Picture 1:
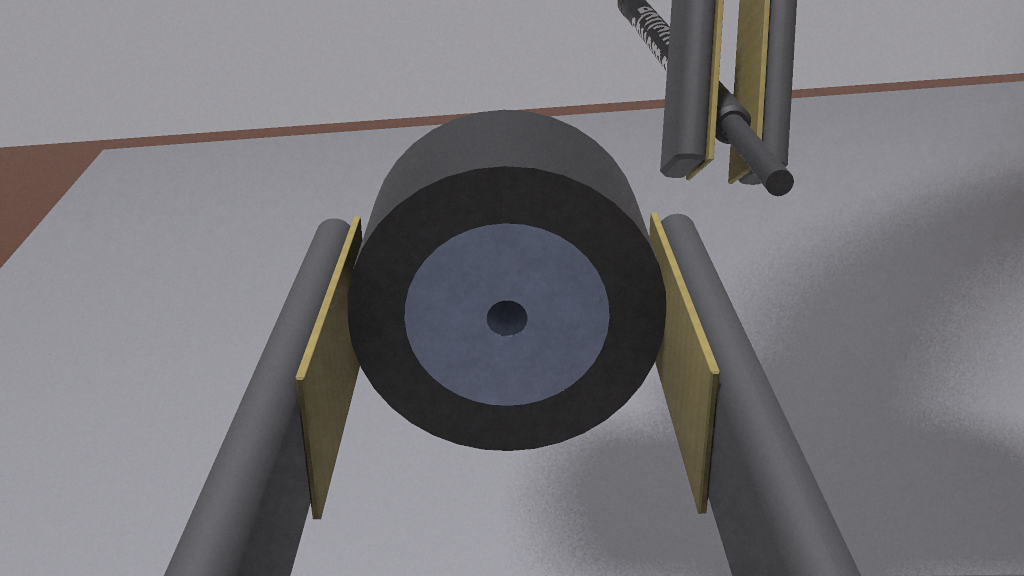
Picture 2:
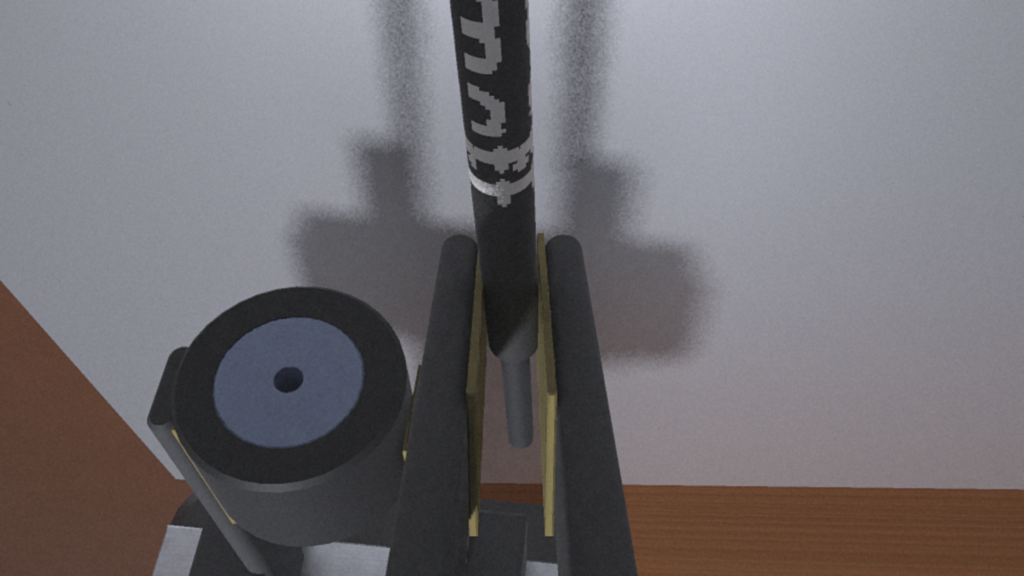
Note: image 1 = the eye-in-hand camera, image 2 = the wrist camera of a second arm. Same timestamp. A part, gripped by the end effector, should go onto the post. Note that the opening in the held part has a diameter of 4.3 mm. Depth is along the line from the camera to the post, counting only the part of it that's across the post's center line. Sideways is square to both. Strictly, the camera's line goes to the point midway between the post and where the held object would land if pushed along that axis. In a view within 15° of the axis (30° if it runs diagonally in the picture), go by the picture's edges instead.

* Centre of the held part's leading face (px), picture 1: [506, 239]
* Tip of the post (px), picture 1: [779, 183]
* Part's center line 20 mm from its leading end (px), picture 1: [507, 314]
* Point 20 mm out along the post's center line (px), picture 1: [834, 249]
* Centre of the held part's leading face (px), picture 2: [288, 379]
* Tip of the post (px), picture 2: [520, 436]
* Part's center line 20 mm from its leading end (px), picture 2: [313, 442]
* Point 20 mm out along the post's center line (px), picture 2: [525, 495]
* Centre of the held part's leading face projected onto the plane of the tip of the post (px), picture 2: [287, 377]
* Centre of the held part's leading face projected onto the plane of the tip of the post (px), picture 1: [505, 238]
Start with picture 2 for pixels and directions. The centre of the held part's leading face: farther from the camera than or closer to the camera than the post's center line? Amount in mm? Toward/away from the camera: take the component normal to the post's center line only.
Farther, 19.2 mm
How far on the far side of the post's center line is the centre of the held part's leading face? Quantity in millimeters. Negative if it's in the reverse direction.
19.2
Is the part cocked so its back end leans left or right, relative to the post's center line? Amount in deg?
Left, 2°
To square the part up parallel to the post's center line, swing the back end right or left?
Right
